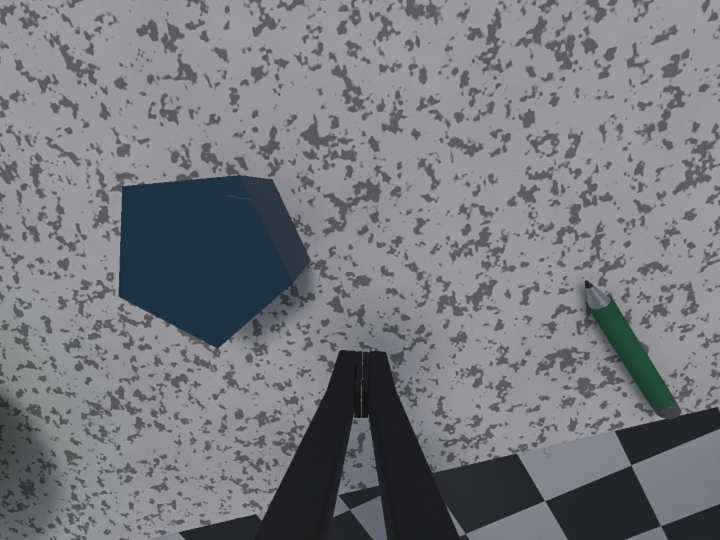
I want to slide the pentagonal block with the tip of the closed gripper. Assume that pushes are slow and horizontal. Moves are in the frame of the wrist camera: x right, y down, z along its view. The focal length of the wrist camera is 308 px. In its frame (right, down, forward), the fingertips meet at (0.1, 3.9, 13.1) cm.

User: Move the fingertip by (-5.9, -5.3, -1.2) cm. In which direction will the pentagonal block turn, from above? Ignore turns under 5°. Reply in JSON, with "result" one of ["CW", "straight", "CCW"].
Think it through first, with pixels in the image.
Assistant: The push goes from (362, 362) to (208, 234).
In the image, it goes mostly left.
The center of mass is at (221, 251). Projected to the push's height, it's at (210, 256).
The push's line passes above the center of mass.
Pushing left, above the center of mass, turns it counterclockwise.
Answer: {"result": "CCW"}
